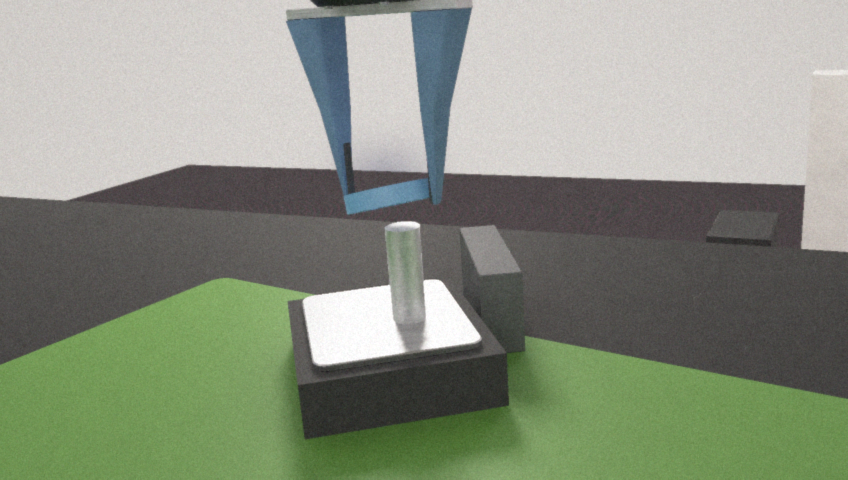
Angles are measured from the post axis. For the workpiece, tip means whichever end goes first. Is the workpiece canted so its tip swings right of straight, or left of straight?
Right

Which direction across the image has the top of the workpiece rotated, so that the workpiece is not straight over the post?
Left

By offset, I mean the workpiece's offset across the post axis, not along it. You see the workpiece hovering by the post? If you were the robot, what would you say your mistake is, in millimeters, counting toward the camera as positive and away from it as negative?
+4.4 mm

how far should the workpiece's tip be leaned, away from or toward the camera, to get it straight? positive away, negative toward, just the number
+14°

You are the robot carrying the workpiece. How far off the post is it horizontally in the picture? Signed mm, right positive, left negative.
-4.4 mm
